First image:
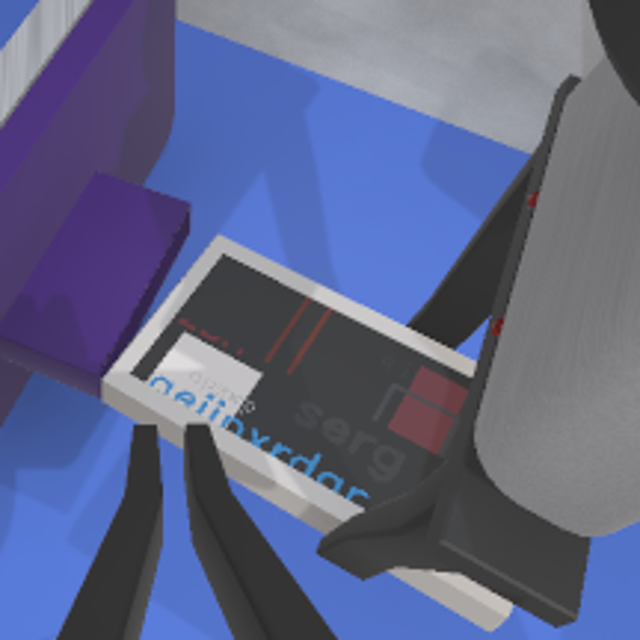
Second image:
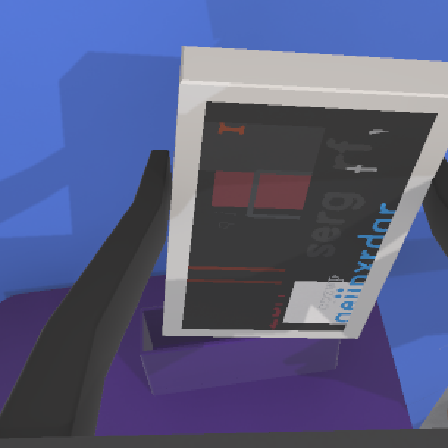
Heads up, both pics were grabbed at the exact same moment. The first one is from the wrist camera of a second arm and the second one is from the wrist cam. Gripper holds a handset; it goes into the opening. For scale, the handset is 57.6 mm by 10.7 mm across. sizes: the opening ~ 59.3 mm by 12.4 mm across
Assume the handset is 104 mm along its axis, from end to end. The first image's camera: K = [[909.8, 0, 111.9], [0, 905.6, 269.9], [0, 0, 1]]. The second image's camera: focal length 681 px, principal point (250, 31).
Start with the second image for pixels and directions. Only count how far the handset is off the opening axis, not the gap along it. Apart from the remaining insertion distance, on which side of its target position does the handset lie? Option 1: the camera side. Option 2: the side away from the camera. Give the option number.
1

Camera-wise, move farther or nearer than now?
Farther

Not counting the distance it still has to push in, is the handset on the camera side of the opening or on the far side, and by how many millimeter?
On the camera side, 4.6 mm.

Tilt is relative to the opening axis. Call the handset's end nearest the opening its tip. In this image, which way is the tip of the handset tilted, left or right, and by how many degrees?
Left, 8 degrees

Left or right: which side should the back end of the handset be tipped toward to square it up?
Left

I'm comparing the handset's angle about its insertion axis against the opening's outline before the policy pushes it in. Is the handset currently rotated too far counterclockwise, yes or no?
No.

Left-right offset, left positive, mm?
-6.3 mm

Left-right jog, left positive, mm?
6.3 mm

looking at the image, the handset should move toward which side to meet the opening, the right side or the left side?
the left side
